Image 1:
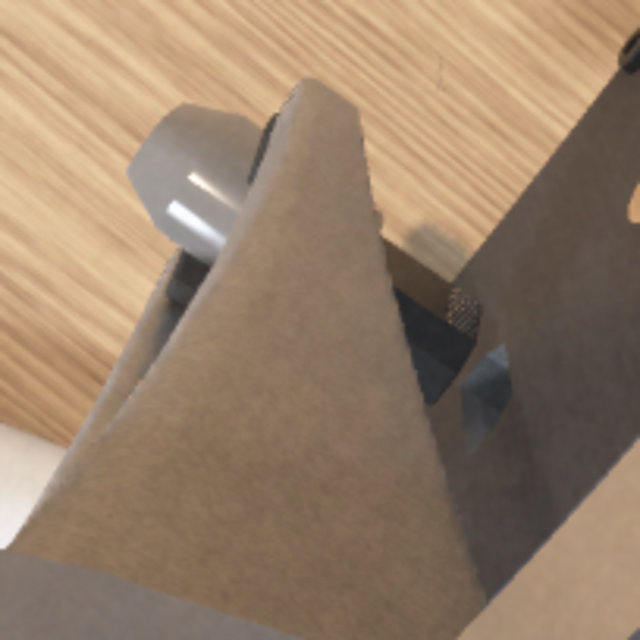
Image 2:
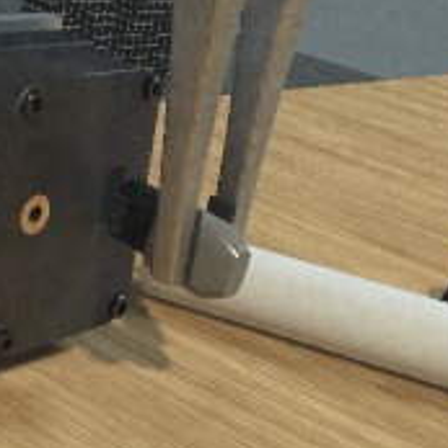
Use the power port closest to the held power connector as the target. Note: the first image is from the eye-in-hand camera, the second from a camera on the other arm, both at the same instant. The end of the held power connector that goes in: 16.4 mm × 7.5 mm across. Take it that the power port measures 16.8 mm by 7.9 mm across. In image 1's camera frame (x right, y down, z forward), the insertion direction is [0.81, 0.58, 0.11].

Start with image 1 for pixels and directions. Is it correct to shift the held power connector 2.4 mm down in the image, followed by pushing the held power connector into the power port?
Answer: No. Swing the held power connector's tail end 8 degrees toward the camera, pivoting on its tip. Then make that move, and slide it straight in.
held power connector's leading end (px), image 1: (459, 350)
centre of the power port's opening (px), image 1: (485, 395)
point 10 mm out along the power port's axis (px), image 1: (408, 345)
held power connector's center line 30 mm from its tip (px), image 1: (222, 185)
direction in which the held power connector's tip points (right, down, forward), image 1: [0.82, 0.58, -0.02]
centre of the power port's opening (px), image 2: (112, 197)
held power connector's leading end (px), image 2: (120, 208)
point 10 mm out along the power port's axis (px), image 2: (141, 209)
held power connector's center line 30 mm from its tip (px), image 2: (210, 259)
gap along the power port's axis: 5.0 mm
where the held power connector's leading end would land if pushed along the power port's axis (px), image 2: (106, 202)
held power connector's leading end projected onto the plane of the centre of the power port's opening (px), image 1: (498, 375)
